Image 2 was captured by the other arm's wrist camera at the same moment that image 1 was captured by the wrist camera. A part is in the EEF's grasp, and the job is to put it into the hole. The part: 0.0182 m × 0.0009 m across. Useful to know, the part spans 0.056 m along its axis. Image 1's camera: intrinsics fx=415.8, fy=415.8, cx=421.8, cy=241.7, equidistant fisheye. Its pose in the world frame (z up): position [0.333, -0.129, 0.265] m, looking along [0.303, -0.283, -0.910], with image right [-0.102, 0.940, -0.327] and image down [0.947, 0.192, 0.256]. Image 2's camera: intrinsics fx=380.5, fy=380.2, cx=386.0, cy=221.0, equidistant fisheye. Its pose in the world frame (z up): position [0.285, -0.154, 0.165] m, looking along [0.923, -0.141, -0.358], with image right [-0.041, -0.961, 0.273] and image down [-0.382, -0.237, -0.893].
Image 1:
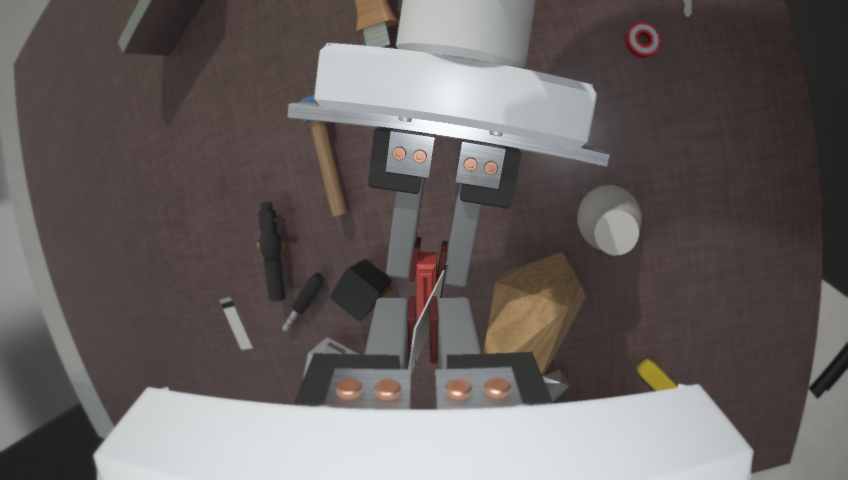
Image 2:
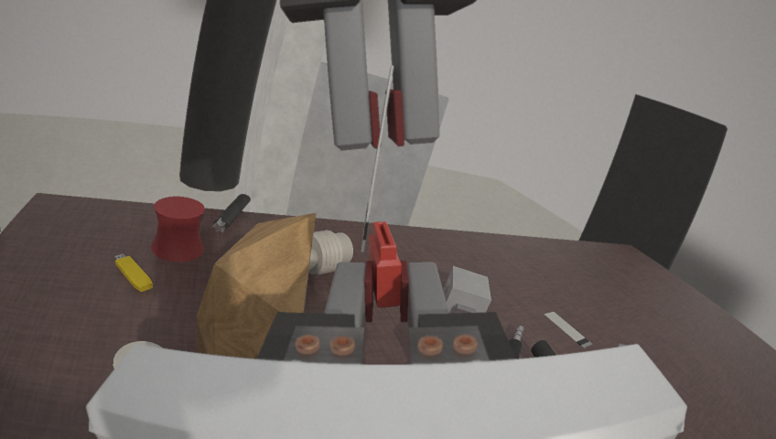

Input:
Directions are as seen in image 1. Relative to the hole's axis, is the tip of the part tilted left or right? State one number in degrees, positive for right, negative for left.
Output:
9
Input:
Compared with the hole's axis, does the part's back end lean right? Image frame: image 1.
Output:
No
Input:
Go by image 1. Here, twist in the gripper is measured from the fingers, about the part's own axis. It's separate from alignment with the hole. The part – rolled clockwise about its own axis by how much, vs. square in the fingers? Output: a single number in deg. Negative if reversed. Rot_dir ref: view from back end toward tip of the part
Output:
8
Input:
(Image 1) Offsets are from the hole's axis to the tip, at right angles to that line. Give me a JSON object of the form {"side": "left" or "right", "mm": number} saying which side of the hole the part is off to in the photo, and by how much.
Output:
{"side": "right", "mm": 7.3}
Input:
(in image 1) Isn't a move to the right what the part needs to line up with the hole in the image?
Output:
No
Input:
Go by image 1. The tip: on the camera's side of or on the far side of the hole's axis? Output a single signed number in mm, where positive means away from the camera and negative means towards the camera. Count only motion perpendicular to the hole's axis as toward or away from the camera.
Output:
-9.0
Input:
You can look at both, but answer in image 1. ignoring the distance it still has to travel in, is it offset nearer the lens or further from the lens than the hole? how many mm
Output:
nearer the lens, 9.0 mm
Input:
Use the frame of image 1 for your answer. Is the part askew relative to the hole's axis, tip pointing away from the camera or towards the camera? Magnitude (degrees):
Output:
0°
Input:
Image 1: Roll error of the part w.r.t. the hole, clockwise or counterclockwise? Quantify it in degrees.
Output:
Clockwise, 8°
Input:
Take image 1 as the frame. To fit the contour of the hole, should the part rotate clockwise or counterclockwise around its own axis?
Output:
Counterclockwise
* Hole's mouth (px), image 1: (425,298)
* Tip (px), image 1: (444,281)
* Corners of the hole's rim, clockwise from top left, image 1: (423,277), (427,277), (427,318), (423,318)
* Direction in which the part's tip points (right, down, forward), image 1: [0.22, -0.29, 0.93]
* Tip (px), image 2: (363,239)
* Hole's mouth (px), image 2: (383,233)
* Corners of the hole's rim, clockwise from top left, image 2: (378,223), (382,223), (390,244), (385,244)
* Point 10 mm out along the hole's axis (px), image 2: (383,206)
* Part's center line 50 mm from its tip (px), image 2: (388,85)
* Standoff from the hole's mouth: 1.6 mm
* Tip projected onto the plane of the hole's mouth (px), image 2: (363,244)
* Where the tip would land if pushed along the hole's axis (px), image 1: (444,280)
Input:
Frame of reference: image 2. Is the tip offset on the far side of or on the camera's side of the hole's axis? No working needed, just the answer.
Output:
Camera's side
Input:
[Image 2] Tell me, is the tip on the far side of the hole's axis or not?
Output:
No
